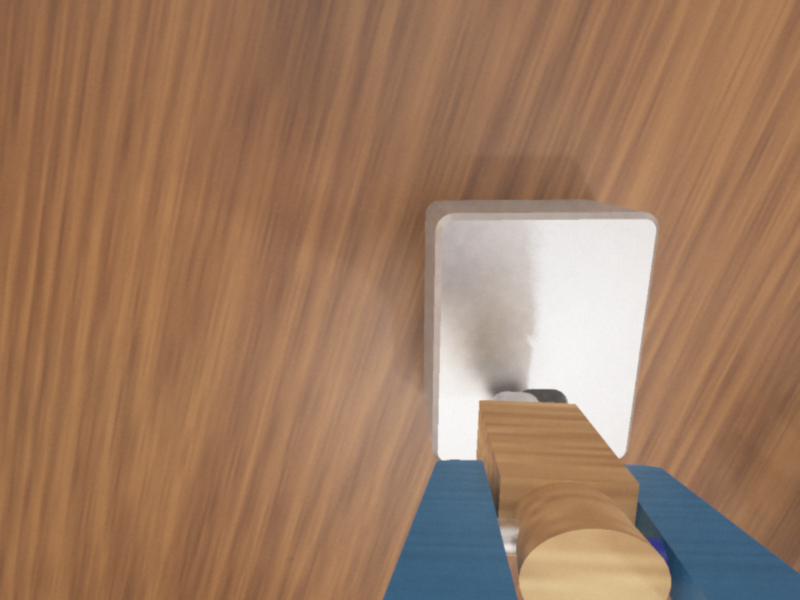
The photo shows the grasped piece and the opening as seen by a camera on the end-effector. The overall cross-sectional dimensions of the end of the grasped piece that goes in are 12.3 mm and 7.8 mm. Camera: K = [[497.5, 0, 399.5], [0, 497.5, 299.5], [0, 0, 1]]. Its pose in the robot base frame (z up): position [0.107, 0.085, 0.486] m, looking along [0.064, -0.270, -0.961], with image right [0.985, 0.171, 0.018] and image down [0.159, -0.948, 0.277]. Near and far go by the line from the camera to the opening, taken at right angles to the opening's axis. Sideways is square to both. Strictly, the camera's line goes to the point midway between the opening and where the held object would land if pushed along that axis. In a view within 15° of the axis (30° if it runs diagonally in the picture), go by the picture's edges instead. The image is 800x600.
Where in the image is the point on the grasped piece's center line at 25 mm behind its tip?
(534, 451)

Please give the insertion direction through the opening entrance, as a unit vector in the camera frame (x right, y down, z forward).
[-0.02, -0.28, 0.96]

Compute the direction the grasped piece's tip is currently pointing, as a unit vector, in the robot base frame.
[0.09, -0.10, -0.99]

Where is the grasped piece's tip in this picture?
(513, 404)

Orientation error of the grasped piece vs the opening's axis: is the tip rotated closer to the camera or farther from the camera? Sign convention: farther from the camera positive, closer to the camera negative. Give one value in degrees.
8

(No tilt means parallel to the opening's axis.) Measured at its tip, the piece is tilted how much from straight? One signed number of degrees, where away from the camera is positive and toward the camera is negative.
+8°

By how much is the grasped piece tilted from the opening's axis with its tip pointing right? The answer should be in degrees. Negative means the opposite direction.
0

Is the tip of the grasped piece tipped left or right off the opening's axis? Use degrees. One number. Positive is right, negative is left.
0

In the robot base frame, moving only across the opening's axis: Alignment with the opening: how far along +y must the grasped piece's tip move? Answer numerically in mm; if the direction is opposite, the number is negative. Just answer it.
-1

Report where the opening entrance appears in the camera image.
(540, 406)

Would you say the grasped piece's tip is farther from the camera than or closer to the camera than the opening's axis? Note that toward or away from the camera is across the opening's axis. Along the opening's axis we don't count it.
closer

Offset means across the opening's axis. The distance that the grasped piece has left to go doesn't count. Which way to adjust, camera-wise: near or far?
Far.

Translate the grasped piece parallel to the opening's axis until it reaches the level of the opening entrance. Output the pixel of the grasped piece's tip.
(510, 398)

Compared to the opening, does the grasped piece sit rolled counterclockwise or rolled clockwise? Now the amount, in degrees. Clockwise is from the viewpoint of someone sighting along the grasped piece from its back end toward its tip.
1 degree clockwise

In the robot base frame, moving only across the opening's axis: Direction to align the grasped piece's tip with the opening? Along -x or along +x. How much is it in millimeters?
8 mm +x

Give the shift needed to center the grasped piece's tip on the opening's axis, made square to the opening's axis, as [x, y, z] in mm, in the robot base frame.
[8.2, -1.0, 0.0]

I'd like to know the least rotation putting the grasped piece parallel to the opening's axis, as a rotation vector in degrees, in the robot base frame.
[6, 5, 0]

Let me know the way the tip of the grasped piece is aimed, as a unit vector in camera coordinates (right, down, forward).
[0.05, -0.17, 0.98]
